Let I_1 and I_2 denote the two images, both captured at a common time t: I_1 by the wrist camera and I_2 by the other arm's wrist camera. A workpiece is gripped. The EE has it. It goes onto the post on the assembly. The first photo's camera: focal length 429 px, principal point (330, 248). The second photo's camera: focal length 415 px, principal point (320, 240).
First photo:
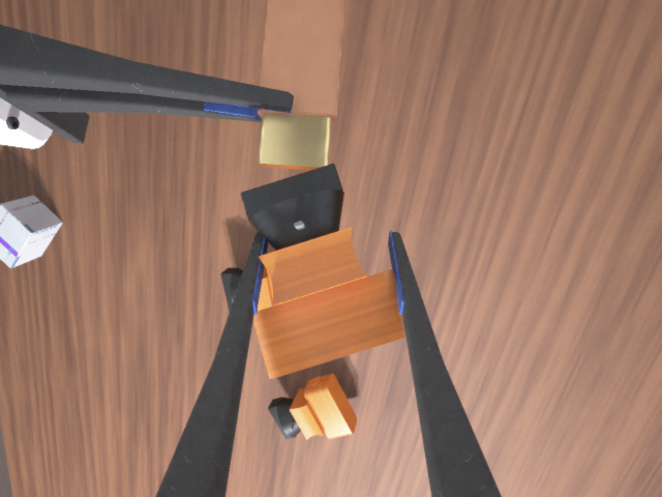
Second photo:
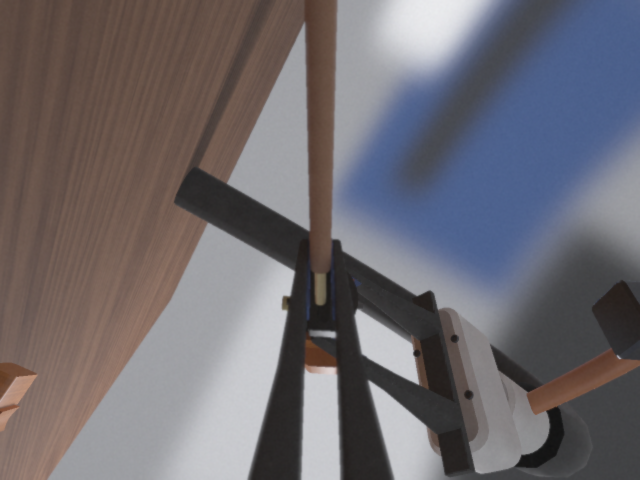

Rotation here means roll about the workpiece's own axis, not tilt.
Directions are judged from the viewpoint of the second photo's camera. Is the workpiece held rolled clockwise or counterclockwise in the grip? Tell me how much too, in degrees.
4° clockwise
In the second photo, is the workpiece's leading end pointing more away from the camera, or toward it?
toward
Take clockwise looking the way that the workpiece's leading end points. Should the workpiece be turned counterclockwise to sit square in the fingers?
no
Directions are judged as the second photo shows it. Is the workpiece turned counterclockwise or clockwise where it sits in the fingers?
clockwise
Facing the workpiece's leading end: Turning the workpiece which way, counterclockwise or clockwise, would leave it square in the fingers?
counterclockwise
